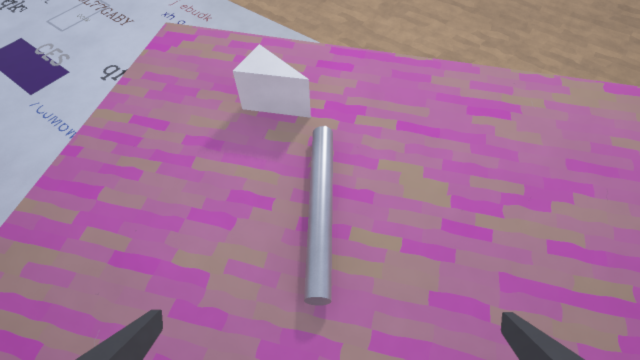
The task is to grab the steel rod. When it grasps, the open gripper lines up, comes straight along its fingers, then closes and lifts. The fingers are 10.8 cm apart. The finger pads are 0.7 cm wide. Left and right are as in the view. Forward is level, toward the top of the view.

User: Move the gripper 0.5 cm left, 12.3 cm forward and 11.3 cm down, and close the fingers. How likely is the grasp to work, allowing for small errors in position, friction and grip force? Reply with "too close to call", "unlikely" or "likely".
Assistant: too close to call
